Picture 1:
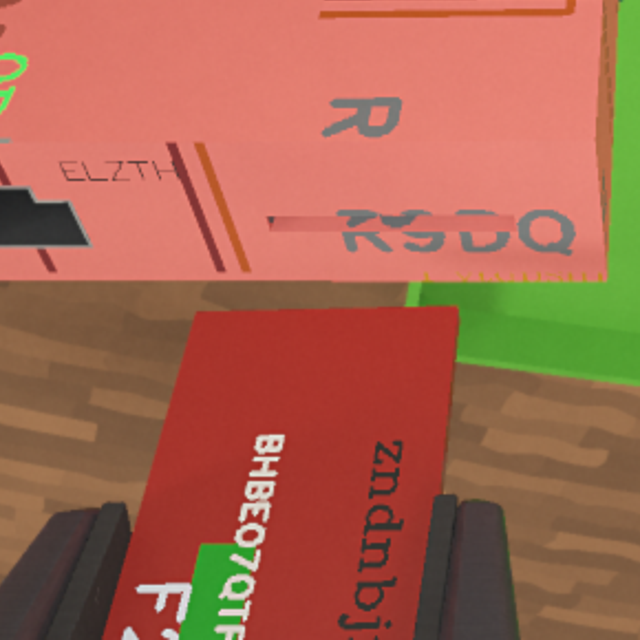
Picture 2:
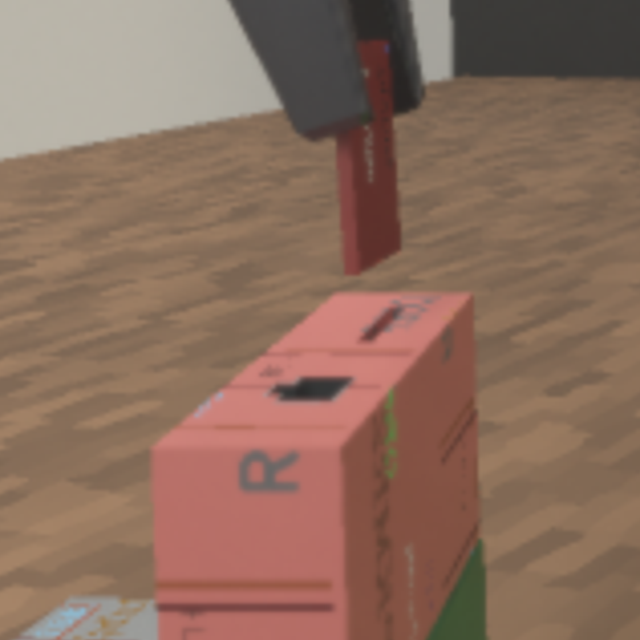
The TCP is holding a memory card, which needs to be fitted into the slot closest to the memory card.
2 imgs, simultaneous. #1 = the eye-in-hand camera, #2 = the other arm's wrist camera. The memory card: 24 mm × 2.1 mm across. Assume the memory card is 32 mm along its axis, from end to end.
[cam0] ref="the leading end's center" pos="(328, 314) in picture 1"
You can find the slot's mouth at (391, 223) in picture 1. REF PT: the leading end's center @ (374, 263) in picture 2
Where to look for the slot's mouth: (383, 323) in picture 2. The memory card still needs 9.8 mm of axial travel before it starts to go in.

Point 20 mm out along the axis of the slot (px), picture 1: (352, 422)
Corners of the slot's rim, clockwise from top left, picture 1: (265, 215), (514, 215), (516, 231), (270, 231)
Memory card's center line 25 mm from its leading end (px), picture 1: (274, 601)
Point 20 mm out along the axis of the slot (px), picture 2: (379, 188)
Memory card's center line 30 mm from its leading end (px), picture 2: (360, 57)
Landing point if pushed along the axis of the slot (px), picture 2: (376, 329)
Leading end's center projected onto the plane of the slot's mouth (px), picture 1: (349, 223)
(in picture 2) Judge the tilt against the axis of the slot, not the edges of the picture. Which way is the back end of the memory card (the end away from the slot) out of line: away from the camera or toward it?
Away from the camera
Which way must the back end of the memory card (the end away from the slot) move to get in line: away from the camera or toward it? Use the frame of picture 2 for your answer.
Toward it
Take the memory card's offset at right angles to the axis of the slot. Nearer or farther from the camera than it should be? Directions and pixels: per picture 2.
nearer
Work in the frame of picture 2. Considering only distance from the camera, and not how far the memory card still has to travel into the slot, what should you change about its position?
Move it farther from the camera
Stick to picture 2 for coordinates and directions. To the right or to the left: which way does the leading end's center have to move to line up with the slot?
Right
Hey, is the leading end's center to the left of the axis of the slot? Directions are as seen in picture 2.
Yes
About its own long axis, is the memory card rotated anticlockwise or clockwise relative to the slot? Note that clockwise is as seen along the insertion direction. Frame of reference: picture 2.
Clockwise
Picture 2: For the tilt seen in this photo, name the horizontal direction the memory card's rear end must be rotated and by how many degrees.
Right, 2°
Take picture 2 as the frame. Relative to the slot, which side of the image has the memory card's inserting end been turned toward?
Right
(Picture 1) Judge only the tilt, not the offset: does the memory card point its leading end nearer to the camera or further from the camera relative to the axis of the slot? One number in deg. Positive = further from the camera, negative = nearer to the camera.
3
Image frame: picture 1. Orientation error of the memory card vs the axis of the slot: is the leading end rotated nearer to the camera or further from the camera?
Further
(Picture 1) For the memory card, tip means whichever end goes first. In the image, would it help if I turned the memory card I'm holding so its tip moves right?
Yes
